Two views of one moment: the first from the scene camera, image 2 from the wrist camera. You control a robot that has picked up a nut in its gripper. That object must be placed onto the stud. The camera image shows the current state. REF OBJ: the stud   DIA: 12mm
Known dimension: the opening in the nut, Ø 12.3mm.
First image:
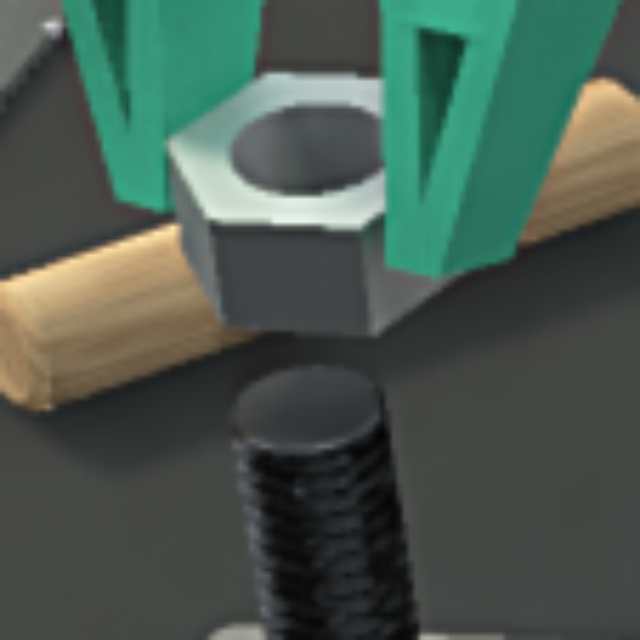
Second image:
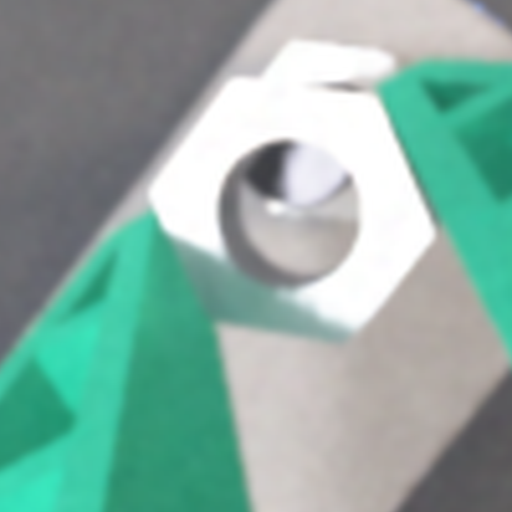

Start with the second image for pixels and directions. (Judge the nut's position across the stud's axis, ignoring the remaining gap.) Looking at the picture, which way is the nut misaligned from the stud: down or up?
Down

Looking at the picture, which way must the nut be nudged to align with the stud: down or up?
Up

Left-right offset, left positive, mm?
-2.6 mm

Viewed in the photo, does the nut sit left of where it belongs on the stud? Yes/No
No

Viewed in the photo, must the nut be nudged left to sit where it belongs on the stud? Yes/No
Yes

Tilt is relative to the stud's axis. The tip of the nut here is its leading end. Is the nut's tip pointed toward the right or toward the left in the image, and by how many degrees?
Toward the right, 3°
